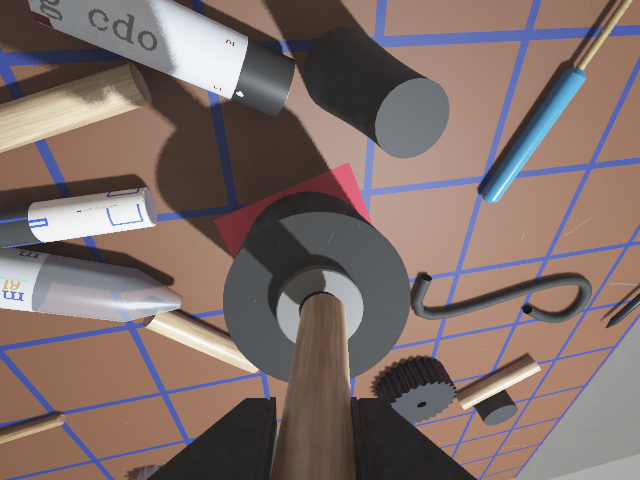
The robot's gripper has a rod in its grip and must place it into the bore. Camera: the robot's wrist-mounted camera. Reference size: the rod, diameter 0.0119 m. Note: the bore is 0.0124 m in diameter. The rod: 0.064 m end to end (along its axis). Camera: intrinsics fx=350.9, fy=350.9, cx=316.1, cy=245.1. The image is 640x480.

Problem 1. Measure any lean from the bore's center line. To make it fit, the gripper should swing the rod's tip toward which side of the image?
Left
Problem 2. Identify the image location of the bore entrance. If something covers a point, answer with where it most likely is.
[320, 311]
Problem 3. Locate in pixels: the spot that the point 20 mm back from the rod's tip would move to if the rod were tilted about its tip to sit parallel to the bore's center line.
[332, 355]
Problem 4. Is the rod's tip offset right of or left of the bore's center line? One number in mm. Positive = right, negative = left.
0.8
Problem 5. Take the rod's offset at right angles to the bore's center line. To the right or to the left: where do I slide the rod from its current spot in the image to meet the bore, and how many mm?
To the left, 0.8 mm
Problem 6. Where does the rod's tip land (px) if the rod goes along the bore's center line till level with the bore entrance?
[321, 303]
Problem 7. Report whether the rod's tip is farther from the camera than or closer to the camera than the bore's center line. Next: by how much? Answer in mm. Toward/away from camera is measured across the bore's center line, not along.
2.2 mm closer
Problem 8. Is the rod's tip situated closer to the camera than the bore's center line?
Yes
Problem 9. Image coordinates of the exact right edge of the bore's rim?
[341, 307]
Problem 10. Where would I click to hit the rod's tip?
[323, 313]
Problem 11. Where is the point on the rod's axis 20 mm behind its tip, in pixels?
[320, 359]
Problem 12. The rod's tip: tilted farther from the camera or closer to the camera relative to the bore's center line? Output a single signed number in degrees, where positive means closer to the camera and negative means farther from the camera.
1
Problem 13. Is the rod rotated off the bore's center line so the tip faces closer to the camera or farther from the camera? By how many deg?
1° closer
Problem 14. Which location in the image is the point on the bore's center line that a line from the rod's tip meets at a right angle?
[322, 321]
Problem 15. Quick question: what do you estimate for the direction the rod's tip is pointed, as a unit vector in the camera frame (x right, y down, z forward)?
[0.05, -0.30, 0.95]
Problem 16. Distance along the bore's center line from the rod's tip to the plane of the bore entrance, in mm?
6.3 mm
